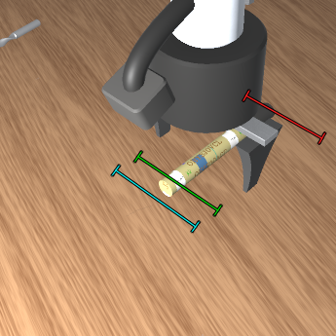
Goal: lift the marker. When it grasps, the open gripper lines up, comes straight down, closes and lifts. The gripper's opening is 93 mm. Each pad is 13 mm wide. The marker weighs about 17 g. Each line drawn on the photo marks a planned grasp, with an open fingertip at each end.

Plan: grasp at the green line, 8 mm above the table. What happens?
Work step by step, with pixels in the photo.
Open fingertips: (138, 156) and (217, 210)
Way in: clear.
The fingers overlap it by 8 mm from their tips.
Width at the pads: 15 mm
Once gripped, the pads press on it head-on.
Weight: about 17 g
Center of mass: (220, 146), 59 mm horizontally from the middle of where it's gripped
The pads can hold that.
Answer: It's held firmly, and lifts cleanly.
